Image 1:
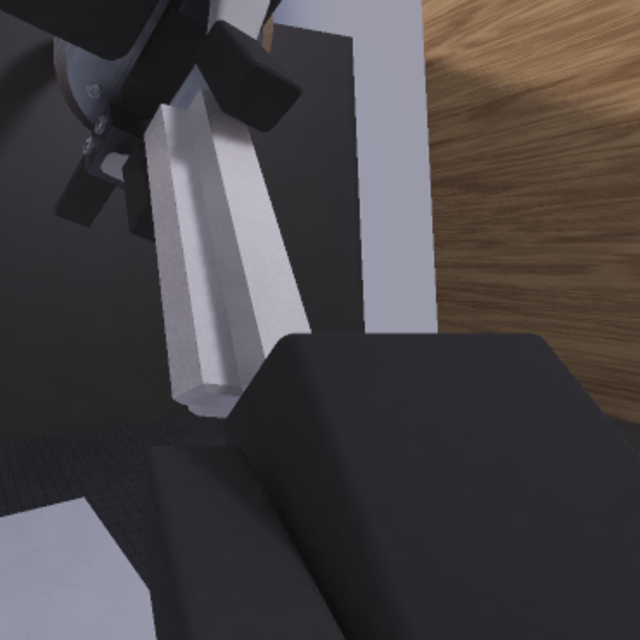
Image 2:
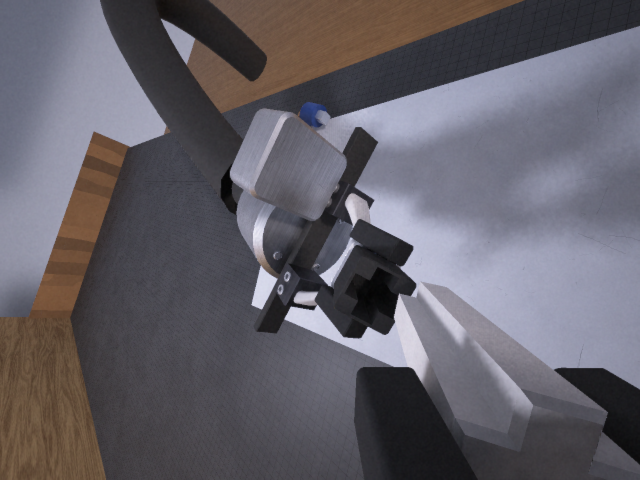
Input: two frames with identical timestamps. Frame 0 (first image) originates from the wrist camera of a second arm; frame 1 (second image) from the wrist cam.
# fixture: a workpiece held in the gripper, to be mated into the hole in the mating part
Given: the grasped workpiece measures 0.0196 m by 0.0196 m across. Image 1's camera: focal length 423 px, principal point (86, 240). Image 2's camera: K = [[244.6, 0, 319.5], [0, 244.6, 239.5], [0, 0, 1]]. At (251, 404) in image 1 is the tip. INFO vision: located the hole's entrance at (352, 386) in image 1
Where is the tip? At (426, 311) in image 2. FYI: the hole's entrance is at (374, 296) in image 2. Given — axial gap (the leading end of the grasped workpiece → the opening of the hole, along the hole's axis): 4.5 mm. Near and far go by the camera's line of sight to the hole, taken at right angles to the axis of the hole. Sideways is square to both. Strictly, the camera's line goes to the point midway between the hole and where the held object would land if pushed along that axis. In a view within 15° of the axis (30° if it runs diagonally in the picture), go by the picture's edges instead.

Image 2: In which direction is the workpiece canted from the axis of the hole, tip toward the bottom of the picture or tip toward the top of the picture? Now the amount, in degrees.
4° down

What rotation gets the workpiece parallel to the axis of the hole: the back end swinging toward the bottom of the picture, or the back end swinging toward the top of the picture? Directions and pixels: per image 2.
down
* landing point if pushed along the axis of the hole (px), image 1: (260, 438)
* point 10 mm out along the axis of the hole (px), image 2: (379, 307)
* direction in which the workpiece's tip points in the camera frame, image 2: [0.20, -0.05, 0.98]
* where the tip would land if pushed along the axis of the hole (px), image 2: (421, 306)
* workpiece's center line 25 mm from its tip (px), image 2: (450, 347)

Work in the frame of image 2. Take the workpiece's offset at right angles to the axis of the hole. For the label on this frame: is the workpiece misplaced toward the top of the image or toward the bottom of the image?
Bottom

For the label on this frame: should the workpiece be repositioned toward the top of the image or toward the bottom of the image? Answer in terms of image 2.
Top
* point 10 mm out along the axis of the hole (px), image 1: (317, 305)

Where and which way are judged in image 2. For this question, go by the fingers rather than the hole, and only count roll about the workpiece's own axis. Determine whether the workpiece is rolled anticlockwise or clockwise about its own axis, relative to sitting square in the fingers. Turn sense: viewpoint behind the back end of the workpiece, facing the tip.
clockwise

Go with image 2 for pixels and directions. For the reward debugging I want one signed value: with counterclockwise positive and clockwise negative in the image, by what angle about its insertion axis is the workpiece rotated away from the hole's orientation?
17°

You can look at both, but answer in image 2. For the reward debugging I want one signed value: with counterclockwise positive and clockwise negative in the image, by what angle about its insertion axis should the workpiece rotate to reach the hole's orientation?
-17°

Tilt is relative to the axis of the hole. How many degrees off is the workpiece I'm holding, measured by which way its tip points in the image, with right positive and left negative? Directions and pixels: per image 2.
8°

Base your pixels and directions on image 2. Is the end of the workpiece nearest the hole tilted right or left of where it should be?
right

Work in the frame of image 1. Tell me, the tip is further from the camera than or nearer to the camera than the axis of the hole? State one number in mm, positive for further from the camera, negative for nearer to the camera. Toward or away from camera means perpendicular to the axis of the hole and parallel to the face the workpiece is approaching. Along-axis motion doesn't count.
+12.4

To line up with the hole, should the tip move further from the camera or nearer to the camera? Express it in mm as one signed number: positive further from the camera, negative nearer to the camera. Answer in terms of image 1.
-12.4
